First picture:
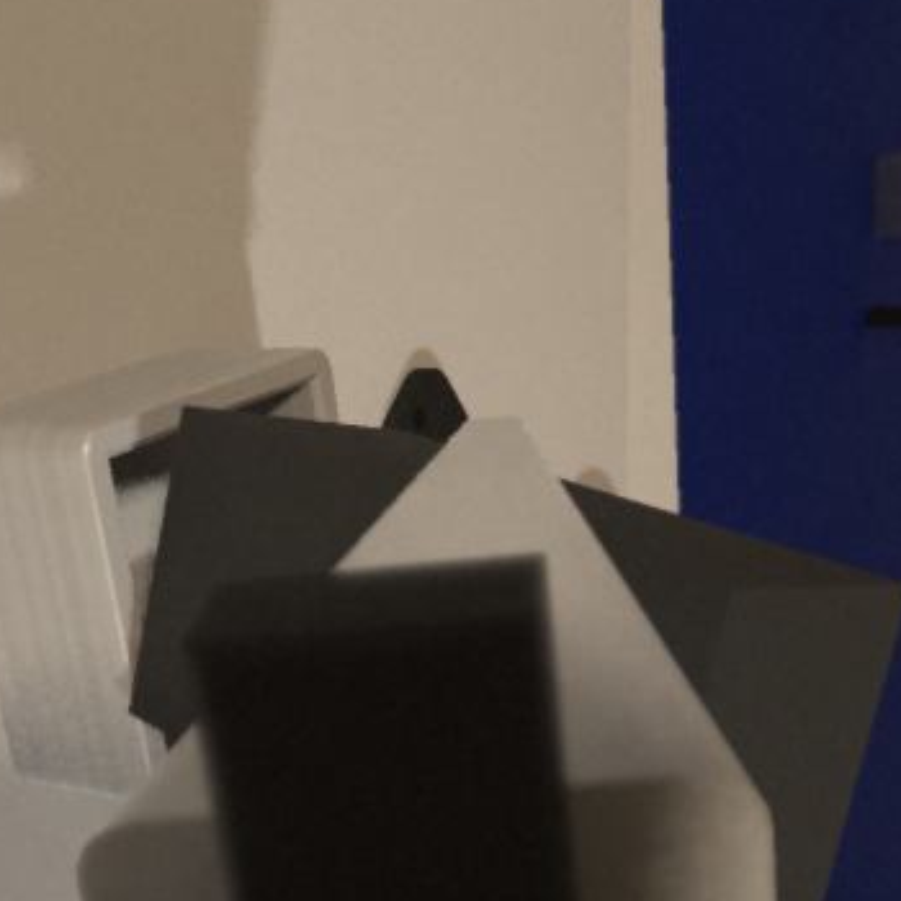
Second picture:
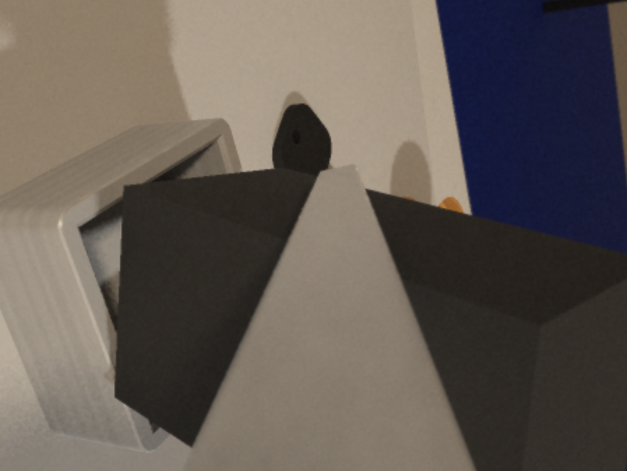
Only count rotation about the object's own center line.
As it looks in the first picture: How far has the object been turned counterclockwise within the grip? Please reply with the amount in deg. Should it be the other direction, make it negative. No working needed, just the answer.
-18.7
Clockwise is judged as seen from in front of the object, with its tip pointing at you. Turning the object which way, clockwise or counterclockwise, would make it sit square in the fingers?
clockwise
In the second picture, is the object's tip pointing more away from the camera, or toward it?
away
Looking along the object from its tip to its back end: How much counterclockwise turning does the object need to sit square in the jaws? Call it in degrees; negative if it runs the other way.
-18.7
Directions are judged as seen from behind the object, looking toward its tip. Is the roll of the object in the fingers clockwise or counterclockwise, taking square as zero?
clockwise
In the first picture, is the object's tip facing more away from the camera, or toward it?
away
